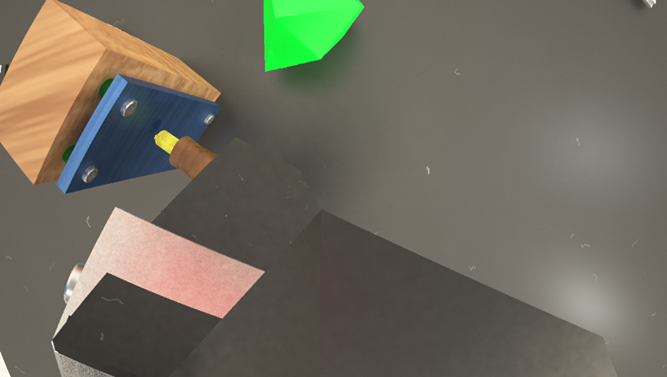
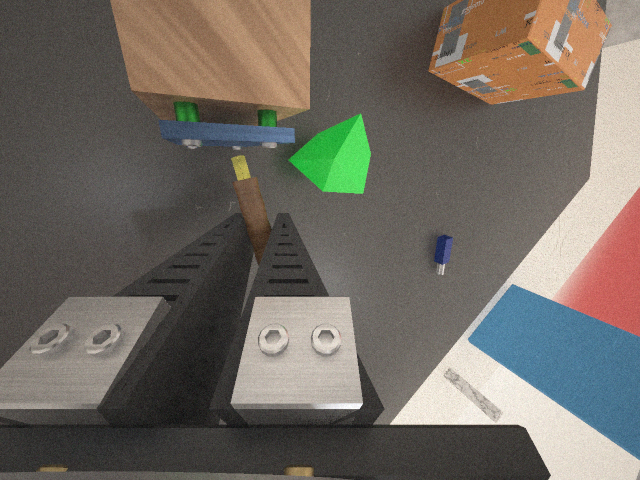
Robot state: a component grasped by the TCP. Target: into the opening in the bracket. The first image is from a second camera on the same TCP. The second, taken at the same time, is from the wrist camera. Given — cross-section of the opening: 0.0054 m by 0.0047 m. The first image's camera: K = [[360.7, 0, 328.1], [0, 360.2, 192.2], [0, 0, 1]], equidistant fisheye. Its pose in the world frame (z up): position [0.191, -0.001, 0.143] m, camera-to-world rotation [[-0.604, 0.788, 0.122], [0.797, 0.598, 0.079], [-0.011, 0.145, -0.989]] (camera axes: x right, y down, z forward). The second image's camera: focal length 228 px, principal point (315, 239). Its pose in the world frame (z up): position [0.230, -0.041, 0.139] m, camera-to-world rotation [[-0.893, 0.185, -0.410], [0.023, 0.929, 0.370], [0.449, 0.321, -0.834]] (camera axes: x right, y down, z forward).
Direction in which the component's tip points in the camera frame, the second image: [-0.23, -0.95, -0.23]
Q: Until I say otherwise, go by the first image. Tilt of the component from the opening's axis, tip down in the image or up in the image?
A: Down
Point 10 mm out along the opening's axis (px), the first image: (180, 148)
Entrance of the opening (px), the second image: (237, 144)
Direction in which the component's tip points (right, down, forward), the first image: [-0.84, -0.52, 0.15]
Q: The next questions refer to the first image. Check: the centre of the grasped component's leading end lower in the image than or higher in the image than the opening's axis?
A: Lower
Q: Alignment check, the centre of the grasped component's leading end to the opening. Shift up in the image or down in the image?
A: Up
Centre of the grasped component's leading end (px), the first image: (161, 137)
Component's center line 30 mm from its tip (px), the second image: (263, 241)
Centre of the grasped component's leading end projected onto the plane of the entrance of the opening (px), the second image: (236, 143)
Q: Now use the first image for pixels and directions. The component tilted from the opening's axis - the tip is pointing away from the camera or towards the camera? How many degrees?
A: Away, 15°
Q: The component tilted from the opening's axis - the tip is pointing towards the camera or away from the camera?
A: Away
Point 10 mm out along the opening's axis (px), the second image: (240, 174)
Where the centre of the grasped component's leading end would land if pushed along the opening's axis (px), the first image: (150, 128)
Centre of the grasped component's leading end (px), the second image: (237, 157)
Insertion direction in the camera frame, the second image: [0.01, -0.94, -0.35]
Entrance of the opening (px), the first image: (155, 126)
